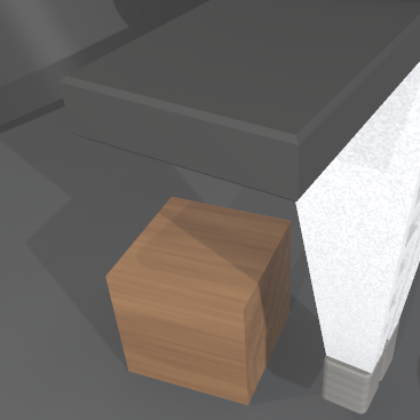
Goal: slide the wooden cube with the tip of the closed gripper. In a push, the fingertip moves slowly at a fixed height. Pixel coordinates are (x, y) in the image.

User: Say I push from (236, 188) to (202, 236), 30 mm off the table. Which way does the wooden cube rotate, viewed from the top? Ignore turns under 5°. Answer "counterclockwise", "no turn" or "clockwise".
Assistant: counterclockwise
